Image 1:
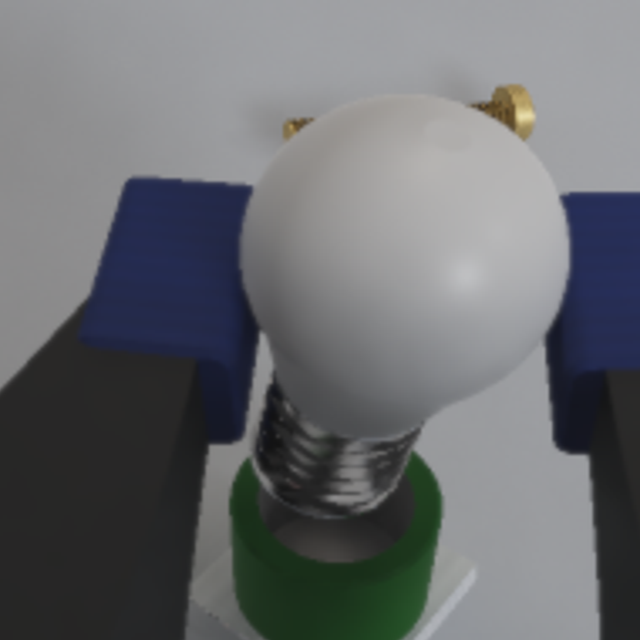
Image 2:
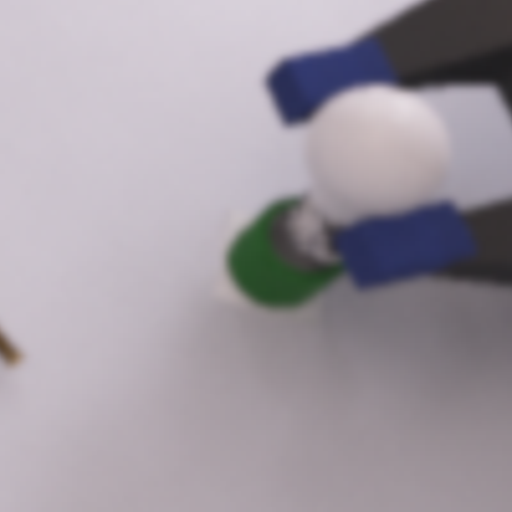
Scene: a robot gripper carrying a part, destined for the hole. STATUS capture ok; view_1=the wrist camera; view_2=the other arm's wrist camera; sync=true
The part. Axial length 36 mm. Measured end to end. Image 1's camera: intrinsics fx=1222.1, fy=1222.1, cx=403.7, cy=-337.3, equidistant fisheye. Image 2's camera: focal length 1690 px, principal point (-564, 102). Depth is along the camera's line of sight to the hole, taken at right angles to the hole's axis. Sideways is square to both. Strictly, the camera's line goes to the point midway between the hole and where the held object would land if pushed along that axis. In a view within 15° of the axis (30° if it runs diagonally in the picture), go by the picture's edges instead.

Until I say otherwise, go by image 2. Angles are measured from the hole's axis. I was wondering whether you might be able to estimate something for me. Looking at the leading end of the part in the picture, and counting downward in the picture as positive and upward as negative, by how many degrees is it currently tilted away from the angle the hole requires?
+9°
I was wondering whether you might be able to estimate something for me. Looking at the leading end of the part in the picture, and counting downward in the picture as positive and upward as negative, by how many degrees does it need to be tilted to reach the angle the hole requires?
-9°
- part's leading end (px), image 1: (323, 460)
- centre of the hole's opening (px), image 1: (336, 499)
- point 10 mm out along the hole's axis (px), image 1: (341, 431)
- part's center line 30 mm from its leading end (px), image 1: (423, 202)
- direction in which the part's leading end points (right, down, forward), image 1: [-0.25, 0.92, 0.30]
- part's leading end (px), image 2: (323, 232)
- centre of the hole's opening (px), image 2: (305, 238)
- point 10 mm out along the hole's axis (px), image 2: (328, 218)
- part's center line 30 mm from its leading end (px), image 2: (385, 135)
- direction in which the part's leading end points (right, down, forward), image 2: [0.09, 0.59, 0.81]
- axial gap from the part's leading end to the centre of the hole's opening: 6.1 mm
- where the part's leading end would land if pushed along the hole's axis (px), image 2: (309, 245)
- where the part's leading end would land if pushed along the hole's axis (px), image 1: (321, 500)
